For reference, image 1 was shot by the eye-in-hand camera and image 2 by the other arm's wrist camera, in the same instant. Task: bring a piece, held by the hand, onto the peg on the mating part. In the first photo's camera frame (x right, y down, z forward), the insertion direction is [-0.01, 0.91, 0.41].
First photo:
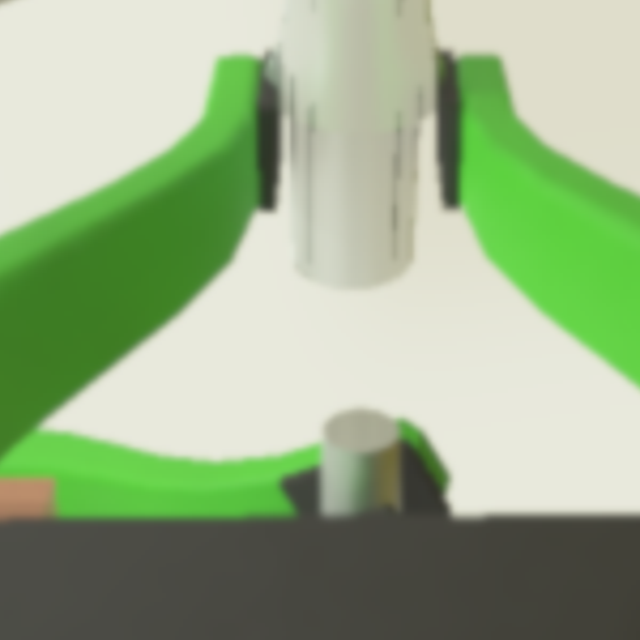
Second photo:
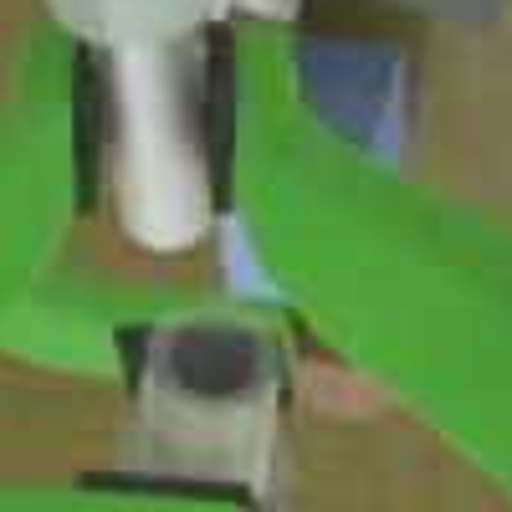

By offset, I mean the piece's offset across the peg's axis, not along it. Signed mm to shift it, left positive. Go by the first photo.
-1.0 mm

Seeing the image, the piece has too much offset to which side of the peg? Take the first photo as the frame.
The left

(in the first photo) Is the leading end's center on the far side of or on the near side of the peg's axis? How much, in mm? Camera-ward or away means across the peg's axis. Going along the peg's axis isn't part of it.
far side, 2.4 mm

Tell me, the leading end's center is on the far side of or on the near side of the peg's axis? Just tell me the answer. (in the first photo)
far side

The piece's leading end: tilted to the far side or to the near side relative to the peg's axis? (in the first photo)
far side

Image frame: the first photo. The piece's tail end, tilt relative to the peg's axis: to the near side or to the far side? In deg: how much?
near side, 8 degrees

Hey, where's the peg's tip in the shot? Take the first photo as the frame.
[360, 429]

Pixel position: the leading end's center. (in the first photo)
[351, 254]

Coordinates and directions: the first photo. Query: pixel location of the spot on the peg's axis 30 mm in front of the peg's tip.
[362, 172]

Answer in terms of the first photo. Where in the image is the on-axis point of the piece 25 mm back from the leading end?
[357, 40]

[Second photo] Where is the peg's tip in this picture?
[168, 210]

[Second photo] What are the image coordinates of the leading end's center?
[212, 354]

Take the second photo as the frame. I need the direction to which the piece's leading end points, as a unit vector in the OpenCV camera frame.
[0.03, -0.63, -0.78]

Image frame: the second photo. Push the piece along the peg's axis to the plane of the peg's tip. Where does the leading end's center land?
[194, 222]

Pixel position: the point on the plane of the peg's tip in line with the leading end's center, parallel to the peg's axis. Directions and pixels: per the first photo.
[351, 416]
